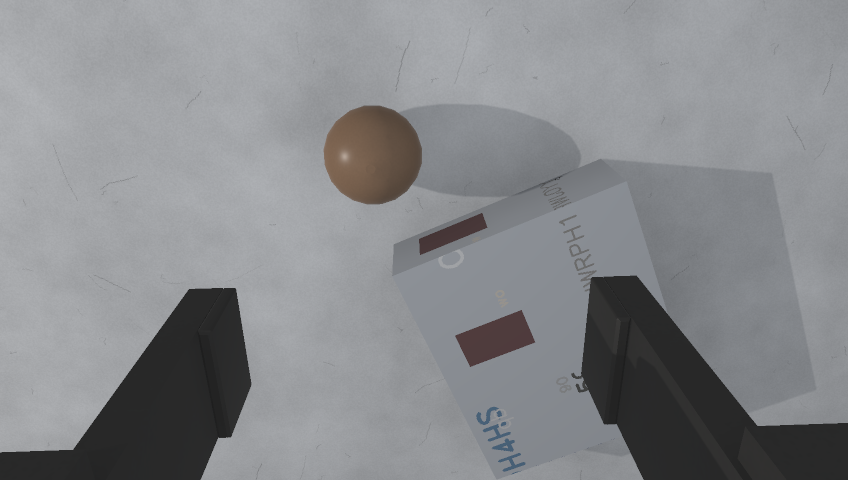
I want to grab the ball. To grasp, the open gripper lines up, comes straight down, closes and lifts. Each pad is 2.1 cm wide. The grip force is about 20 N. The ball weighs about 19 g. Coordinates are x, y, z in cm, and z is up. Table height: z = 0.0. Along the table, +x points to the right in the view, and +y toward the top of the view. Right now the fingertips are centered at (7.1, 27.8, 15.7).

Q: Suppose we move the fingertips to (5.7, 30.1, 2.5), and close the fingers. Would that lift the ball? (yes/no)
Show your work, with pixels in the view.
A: Open fingertips: (289, 94) and (457, 90)
Their height above the table: 2.5 cm
Way in: clear.
The fingers overlap it by 0.7 cm from their tips.
They only catch its edge, so the first finger pushes it aside.
Answer: no

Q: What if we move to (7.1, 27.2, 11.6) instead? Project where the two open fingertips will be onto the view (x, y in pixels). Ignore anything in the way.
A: (288, 272) and (537, 264)

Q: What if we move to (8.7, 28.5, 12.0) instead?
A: (348, 229) and (611, 221)

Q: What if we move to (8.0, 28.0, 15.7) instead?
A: (294, 327) and (636, 316)
